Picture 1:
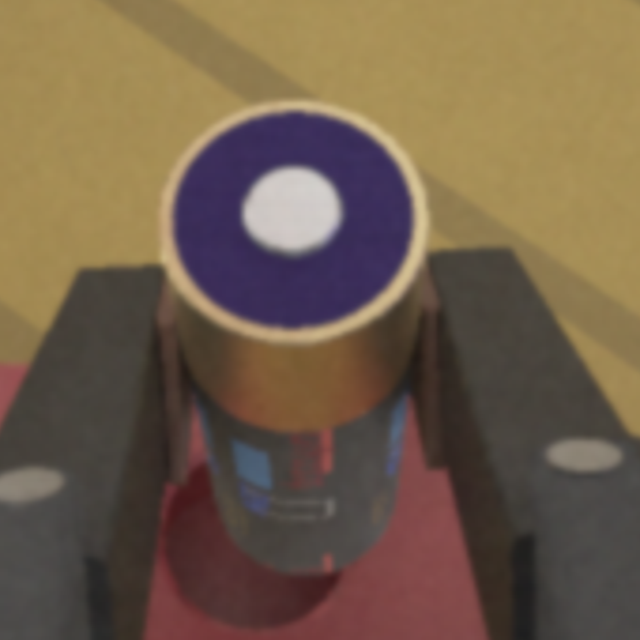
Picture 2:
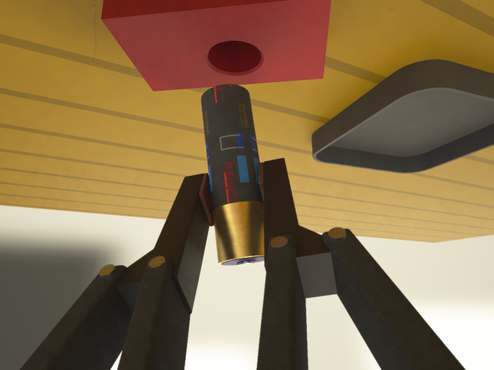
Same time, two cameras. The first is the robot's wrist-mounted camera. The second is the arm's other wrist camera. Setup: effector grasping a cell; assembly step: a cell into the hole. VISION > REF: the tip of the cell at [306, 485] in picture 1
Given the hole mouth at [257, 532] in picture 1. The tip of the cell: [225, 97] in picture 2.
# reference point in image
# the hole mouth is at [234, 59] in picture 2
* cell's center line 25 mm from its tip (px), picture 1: [303, 412]
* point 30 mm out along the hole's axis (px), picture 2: [234, 122]
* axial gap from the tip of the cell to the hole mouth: 17.8 mm
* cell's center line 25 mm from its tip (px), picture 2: [232, 150]
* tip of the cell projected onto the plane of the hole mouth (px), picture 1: [290, 528]
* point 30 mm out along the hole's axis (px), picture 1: [281, 456]
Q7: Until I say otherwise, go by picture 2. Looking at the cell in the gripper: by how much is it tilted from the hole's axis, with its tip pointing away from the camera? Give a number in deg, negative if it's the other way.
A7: 2
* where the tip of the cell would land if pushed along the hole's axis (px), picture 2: [225, 61]
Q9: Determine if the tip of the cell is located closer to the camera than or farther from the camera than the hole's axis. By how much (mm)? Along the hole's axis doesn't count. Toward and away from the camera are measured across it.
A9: 1.5 mm farther
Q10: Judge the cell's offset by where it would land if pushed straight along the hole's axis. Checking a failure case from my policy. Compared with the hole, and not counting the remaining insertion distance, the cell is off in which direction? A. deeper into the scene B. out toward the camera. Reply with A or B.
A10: A
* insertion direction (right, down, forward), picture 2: [0.00, -0.96, 0.27]
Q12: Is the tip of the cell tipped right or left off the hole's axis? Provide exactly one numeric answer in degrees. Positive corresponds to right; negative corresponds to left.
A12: -7
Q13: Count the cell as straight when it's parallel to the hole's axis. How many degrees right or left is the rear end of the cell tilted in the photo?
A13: 7° right.
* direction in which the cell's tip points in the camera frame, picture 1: [0.01, 0.45, 0.89]
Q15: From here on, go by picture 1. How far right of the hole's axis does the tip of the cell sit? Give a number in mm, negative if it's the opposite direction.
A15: 3.7
